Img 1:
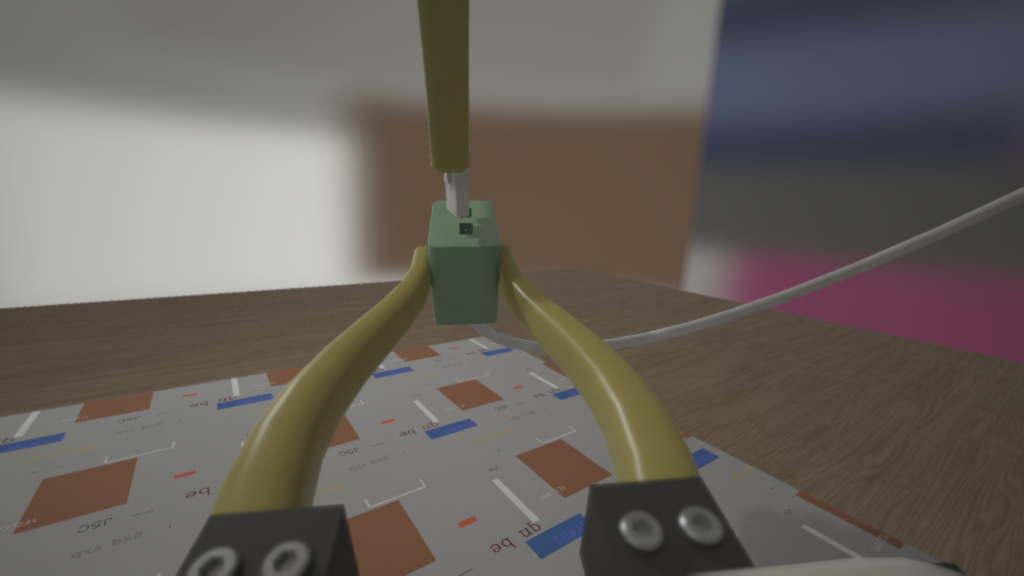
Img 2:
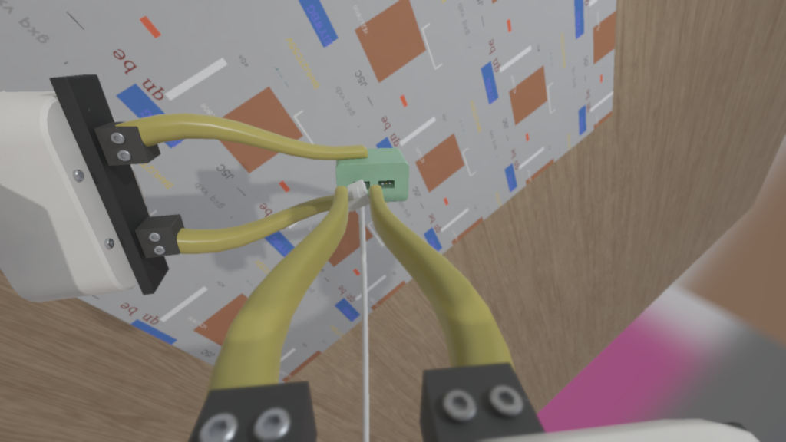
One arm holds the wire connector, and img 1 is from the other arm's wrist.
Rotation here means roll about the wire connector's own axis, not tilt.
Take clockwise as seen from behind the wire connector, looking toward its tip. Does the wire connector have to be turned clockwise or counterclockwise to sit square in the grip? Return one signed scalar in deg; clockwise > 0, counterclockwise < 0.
22.8
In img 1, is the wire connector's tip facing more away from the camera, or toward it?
away
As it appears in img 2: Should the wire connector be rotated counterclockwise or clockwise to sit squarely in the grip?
clockwise
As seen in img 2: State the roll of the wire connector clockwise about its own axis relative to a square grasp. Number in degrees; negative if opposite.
-22.8
